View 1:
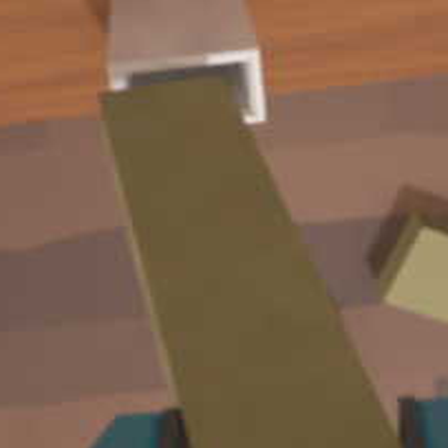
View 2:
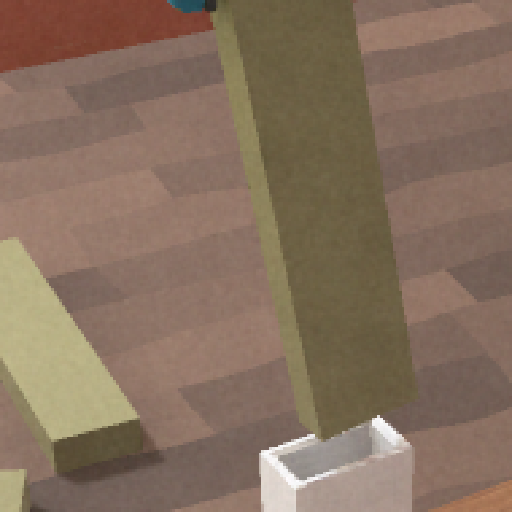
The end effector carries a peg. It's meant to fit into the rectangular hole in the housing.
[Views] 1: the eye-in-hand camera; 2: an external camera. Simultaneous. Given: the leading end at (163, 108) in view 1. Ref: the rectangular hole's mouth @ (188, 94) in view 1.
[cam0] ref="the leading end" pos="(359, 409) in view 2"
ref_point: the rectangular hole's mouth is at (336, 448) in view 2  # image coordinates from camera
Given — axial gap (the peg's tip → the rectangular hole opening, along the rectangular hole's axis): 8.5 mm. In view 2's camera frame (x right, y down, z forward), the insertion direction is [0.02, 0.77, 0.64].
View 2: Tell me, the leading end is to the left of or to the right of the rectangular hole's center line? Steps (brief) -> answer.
Leading end at (359, 409), rectangular hole at (336, 448)
Gap along the axis ≈ 8.5 mm
Pushed straight in, it lands at (359, 444)
Its miss has a component of 23.0 px to the right
Scale that way ≈ 4.91 px/mm
Offset = 23.0 / 4.91 = 4.7 mm
Answer: Right

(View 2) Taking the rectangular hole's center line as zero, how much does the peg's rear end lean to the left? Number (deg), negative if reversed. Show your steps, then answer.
Leading end at (359, 409)
50 mm back along its center line: (315, 185)
If it were straight, that would be at (357, 183)
The difference has a component of 41.5 px to the left
At about 5.43 px/mm, that's 41.5 / 5.43 = 7.6 mm
Its rear end leans asin(7.6 / 50) = 9° that way, so its leading end points to the right
Answer: +9

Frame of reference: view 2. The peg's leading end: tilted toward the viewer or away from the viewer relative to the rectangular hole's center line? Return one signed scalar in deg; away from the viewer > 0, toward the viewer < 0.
-1

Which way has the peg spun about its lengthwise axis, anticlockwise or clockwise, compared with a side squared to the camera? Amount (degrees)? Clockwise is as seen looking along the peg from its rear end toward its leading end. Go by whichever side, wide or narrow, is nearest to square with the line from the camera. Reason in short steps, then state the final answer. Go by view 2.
Across its leading end, its midline runs from (310, 431) to (406, 388)
Square to the camera, that would run from (304, 420) to (413, 399)
So it's rolled about 23° anticlockwise
Answer: Anticlockwise, 23°

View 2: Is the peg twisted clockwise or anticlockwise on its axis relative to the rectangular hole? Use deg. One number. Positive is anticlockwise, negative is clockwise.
-2

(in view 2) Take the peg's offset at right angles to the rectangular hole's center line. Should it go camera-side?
Yes.

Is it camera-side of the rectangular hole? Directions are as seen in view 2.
No.
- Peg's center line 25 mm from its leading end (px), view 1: (188, 177)
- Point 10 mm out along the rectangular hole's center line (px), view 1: (190, 114)
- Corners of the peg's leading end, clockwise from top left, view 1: (96, 92), (223, 75), (226, 123), (103, 140)
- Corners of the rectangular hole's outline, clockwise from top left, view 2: (276, 453), (371, 420), (396, 443), (300, 478)
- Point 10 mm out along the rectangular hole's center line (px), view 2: (335, 407)
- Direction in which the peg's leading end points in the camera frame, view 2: [0.17, 0.77, 0.61]
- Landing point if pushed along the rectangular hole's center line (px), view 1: (162, 90)
